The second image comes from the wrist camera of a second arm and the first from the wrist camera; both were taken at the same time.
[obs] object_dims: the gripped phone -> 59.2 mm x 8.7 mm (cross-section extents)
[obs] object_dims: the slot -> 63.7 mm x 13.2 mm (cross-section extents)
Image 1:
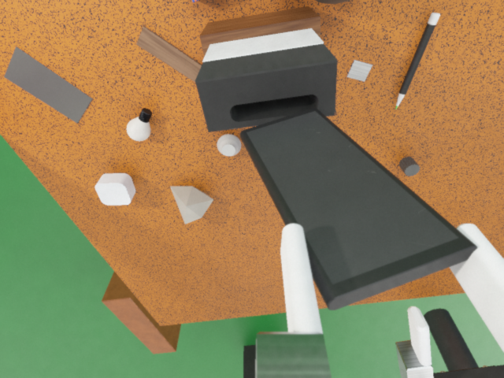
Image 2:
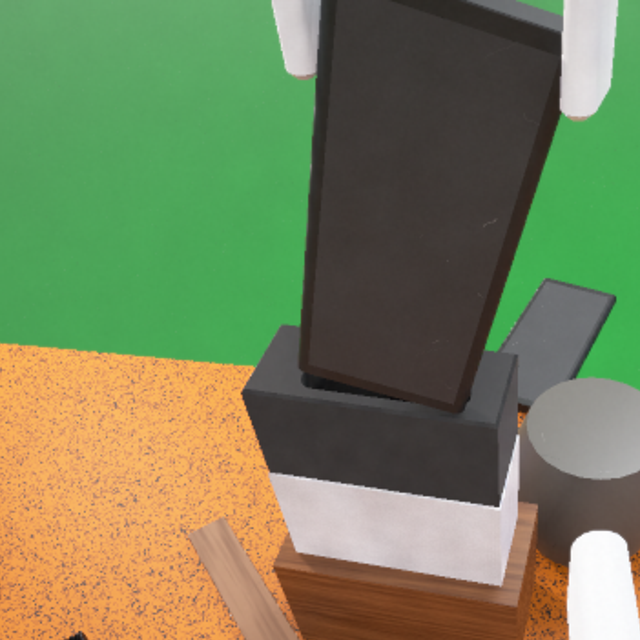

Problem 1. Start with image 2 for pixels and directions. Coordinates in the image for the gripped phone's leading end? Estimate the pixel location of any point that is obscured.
[383, 384]

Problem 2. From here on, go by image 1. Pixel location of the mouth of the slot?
[273, 108]

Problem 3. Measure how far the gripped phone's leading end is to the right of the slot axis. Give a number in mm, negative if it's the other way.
2.1

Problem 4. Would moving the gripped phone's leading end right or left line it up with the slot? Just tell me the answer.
left

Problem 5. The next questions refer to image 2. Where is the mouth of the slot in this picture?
[385, 385]

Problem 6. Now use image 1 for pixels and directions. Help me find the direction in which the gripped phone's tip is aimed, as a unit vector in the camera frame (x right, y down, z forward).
[-0.26, -0.59, 0.77]

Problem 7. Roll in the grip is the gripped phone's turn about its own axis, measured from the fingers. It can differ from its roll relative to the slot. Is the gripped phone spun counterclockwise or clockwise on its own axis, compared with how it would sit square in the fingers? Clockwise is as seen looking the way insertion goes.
counterclockwise

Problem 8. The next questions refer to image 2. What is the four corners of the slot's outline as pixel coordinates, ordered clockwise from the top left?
[309, 362], [474, 384], [466, 410], [296, 386]

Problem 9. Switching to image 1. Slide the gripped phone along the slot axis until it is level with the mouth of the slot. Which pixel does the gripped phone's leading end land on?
[278, 118]

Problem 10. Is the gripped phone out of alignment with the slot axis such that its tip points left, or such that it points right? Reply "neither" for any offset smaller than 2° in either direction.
left

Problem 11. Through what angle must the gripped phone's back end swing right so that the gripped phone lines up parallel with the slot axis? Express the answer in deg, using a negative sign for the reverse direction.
-15

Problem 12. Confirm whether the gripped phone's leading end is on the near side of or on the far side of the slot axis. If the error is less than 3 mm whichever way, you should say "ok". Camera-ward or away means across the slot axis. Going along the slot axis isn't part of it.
far side

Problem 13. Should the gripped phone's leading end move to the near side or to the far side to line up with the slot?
near side

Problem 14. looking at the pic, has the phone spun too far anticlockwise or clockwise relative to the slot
anticlockwise

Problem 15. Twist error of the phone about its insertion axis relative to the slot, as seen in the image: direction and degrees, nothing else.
counterclockwise 3°

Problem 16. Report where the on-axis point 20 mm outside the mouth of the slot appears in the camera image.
[275, 120]

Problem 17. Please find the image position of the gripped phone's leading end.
[279, 124]

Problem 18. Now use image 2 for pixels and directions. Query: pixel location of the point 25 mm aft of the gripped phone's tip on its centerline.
[392, 334]

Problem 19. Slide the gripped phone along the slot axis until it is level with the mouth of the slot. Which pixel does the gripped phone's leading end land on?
[385, 402]

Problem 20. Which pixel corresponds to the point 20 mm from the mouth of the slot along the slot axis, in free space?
[378, 344]

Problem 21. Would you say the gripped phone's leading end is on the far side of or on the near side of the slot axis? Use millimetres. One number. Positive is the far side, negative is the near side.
-8.7
